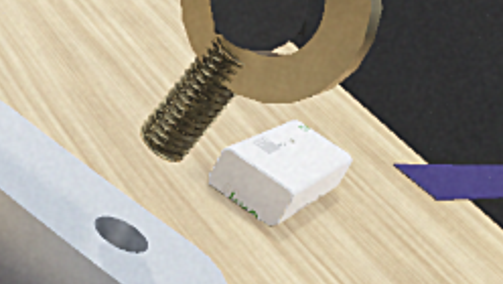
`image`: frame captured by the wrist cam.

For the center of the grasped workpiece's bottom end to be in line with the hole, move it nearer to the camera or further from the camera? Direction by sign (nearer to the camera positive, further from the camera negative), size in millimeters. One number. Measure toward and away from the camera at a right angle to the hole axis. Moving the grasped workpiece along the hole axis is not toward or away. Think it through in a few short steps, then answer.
Bottom at [160, 144], hole at [121, 234]
Gap along the axis ≈ 10.7 mm
Pushed straight in, it lands at [118, 222]
Its miss has a component of 9.5 px further from the camera
Scale that way ≈ 4.04 px/mm
Offset = 9.5 / 4.04 = 2.4 mm
Final answer: 2.4
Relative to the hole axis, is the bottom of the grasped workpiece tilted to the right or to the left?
Left
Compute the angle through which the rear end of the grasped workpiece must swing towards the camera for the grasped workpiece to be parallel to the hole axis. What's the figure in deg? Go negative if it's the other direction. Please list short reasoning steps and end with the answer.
If it were straight, the grasped workpiece would be seen about 68° from end-on
It's seen about 63° from end-on
Its rear end leans 68 - 63 = 5° nearer to the camera, so its bottom points further from the camera
Final answer: -5
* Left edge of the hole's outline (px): [95, 220]
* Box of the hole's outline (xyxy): [94, 216, 148, 253]
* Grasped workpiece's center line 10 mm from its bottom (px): [214, 78]
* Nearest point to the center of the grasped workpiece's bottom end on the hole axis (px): [164, 155]
